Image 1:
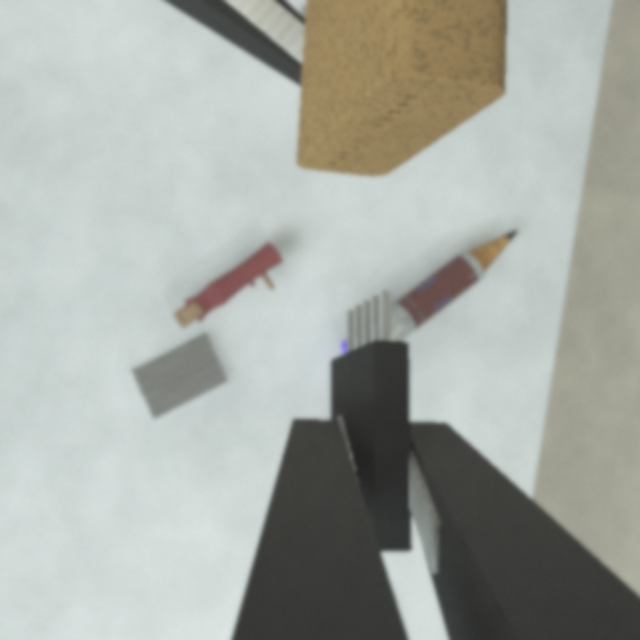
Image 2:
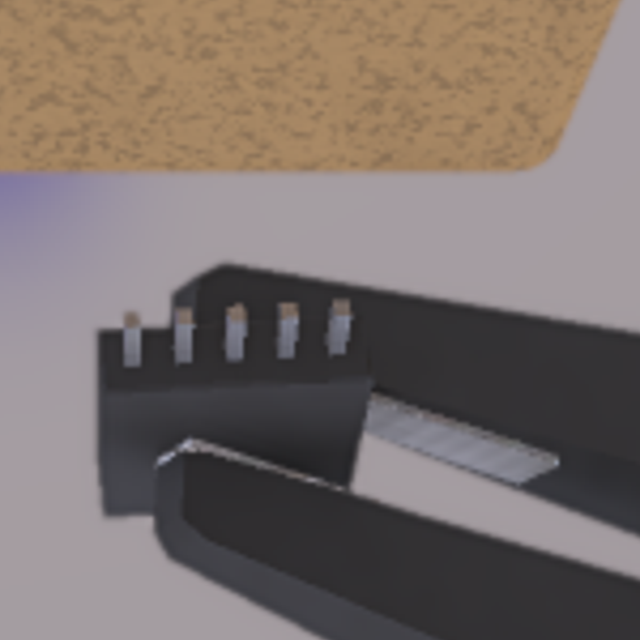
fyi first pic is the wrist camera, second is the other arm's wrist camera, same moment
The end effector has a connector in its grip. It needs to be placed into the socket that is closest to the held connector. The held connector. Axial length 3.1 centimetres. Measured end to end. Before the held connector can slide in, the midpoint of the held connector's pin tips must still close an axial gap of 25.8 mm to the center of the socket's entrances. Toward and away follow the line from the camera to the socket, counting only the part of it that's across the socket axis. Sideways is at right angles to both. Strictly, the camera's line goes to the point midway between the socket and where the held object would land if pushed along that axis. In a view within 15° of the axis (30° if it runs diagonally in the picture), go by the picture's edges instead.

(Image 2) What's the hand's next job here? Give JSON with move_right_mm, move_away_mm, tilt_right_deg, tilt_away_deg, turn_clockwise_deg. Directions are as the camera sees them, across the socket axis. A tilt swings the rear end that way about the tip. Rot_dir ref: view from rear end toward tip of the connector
{"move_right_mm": -0.2, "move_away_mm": 2.5, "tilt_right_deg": -4, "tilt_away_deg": -3, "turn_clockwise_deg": -1}
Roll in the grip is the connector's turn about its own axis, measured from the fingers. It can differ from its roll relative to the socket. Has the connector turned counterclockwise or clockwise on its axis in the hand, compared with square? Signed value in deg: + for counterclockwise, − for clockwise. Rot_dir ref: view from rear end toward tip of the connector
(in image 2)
-11
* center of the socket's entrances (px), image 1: (394, 112)
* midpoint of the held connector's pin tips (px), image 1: (367, 301)
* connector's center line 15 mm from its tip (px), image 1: (367, 417)
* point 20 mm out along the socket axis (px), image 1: (388, 258)
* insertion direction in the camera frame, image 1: [0.07, -0.98, 0.19]
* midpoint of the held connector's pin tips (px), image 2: (236, 313)
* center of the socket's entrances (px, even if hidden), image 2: (294, 83)
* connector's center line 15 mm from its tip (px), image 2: (228, 400)
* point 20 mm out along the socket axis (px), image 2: (253, 238)
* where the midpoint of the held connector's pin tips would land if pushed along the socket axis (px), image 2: (288, 120)
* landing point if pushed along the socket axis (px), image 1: (376, 112)
